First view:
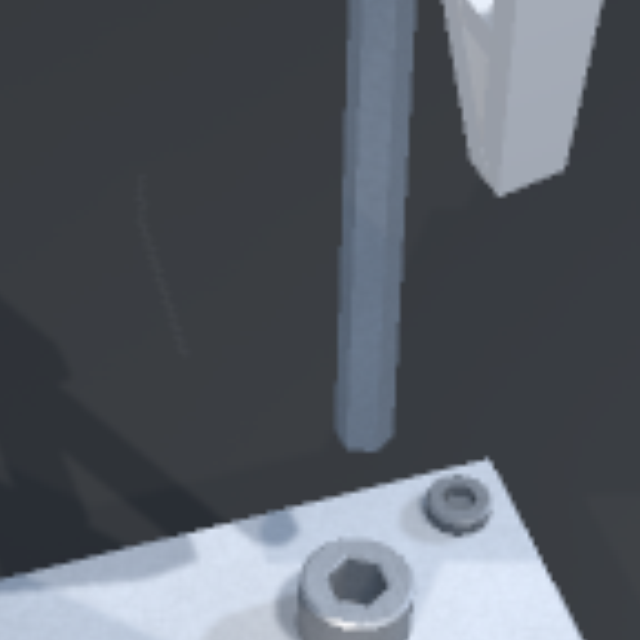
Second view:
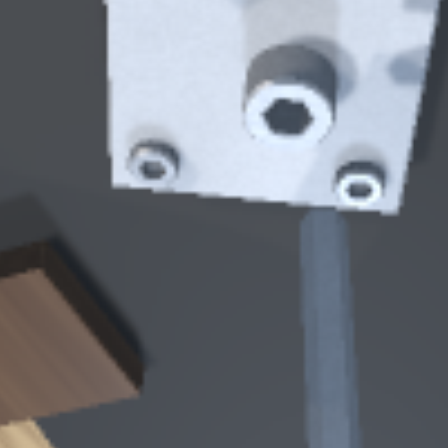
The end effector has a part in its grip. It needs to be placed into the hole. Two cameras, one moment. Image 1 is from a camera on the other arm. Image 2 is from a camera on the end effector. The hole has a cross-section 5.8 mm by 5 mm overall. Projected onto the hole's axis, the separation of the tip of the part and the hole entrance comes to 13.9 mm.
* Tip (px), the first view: (363,435)
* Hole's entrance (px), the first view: (357,580)
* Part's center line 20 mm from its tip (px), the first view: (371,258)
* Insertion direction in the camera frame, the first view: [-0.01, 0.61, 0.79]
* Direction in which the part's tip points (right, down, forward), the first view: [0.01, 0.68, 0.74]
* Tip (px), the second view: (323,220)
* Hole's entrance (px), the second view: (288,118)
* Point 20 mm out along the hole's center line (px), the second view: (274,247)
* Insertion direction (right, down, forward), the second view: [0.09, -0.83, 0.56]
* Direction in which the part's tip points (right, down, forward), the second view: [0.00, -0.83, 0.55]
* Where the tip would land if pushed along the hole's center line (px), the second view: (330,132)
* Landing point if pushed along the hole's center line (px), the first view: (354,536)
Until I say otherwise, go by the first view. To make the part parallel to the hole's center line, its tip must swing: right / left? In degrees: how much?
2° left
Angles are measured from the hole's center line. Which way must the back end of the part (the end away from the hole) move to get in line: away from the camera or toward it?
Toward it
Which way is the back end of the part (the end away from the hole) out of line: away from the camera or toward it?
Away from the camera
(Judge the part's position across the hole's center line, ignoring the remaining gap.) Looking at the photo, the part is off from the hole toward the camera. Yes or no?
No
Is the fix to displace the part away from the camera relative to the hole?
No
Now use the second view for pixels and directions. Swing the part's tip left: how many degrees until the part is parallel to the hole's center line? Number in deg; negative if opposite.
-5
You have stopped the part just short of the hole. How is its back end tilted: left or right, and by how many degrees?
Right, 5°
